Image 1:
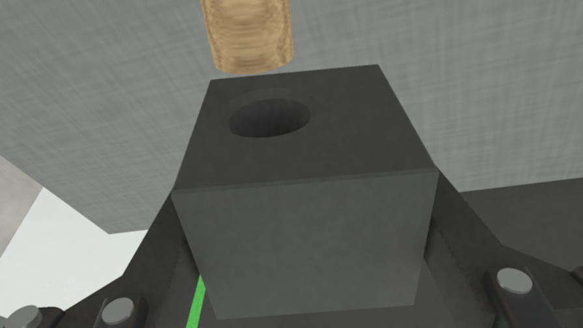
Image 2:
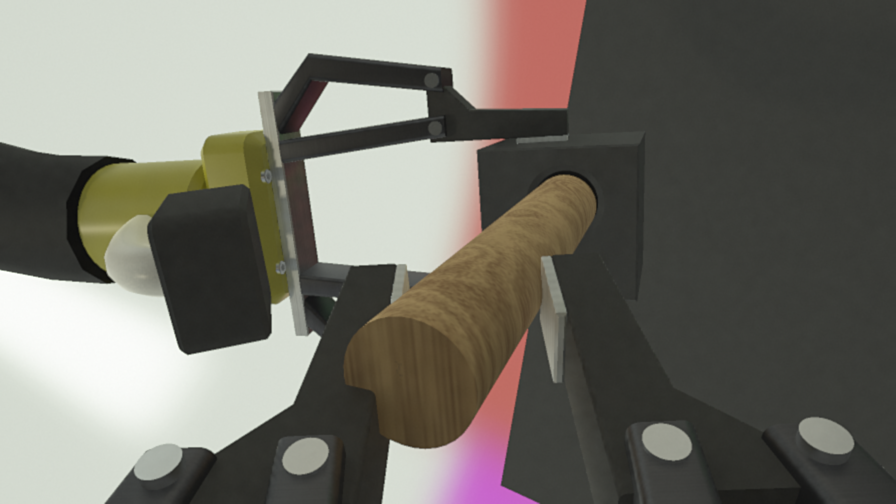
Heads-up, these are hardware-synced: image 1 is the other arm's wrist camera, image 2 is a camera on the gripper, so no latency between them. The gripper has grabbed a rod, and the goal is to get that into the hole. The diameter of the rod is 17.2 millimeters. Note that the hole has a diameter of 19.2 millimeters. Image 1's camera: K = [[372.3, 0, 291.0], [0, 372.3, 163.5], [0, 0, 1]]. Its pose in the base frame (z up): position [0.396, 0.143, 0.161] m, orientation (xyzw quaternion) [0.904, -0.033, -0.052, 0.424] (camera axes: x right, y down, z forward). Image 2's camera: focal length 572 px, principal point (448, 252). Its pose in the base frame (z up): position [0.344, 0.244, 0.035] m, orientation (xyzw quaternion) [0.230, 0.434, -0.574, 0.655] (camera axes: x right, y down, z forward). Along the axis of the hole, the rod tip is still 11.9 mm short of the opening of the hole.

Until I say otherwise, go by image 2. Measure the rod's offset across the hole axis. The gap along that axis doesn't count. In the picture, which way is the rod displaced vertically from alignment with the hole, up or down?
Up

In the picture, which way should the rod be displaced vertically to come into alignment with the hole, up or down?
Down

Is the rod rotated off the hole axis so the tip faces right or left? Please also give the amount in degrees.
Right, 1 degree

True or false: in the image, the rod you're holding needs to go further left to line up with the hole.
True
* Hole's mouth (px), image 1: (268, 110)
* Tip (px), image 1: (253, 57)
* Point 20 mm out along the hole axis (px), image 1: (256, 20)
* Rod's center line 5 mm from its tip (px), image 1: (250, 33)
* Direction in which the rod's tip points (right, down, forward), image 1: [0.08, 0.79, 0.61]
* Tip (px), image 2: (564, 206)
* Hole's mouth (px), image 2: (564, 203)
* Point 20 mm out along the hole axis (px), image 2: (551, 218)
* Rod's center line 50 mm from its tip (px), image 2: (518, 257)
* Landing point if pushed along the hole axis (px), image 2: (570, 197)
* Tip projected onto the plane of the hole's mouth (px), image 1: (261, 106)
